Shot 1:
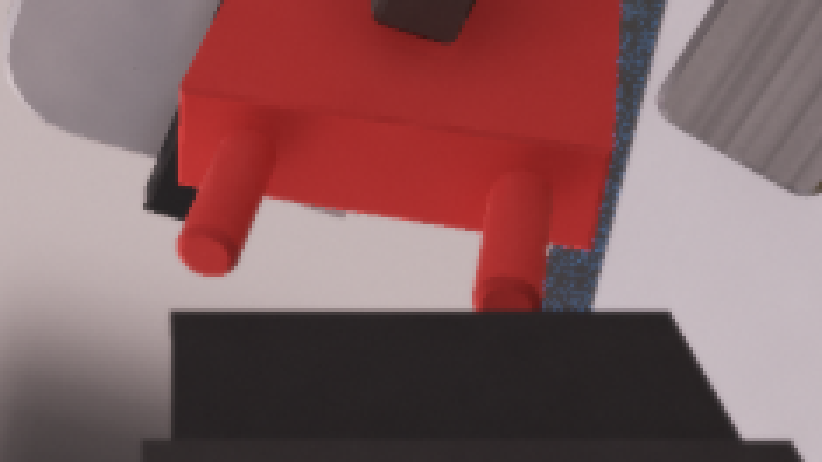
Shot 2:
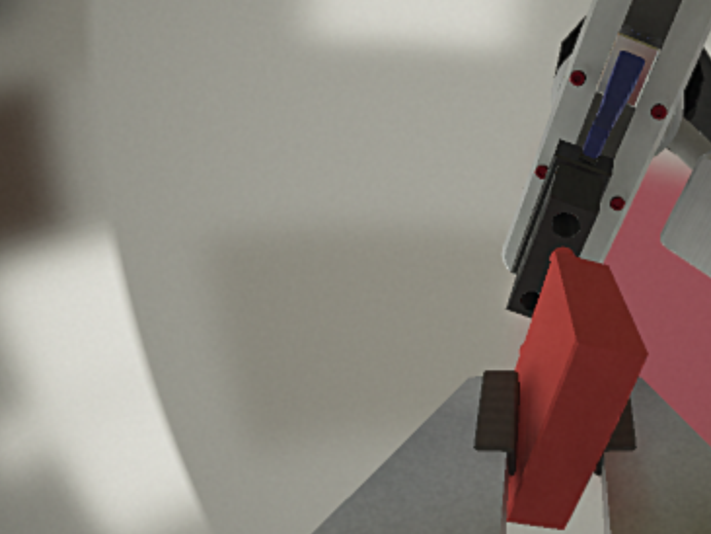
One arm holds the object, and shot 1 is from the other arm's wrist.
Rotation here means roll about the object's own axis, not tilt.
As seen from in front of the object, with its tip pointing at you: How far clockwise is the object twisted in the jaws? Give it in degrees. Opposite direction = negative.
-18
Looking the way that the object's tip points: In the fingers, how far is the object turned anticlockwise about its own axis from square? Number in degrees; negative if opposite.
-18
